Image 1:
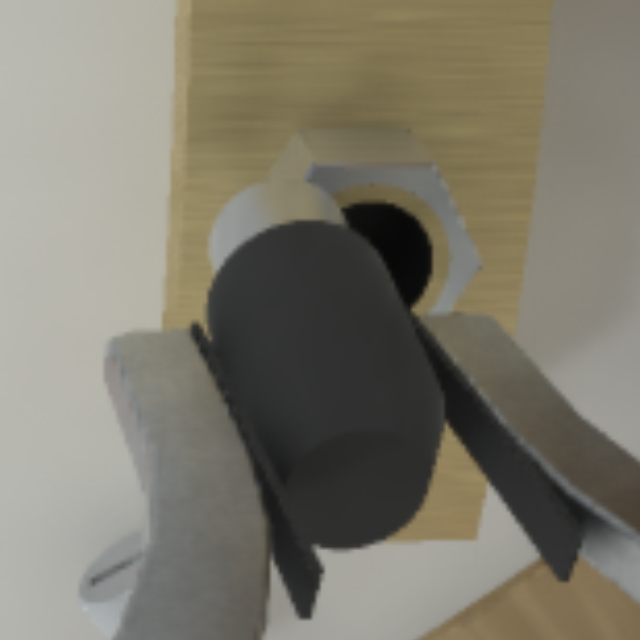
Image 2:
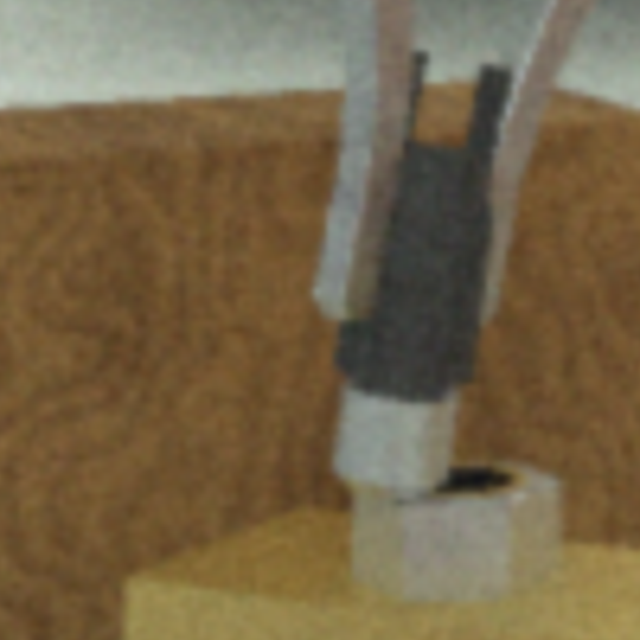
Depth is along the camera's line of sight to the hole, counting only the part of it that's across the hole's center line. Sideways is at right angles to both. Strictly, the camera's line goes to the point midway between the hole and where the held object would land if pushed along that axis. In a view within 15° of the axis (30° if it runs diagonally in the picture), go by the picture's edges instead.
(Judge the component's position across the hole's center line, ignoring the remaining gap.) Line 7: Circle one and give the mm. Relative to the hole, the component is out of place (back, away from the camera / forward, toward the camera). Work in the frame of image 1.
Forward, toward the camera, 7.6 mm
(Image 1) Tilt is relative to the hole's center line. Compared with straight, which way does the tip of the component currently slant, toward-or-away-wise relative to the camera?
Toward the camera
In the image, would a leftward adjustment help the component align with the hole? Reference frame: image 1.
No
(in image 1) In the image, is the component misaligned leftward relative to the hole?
Yes
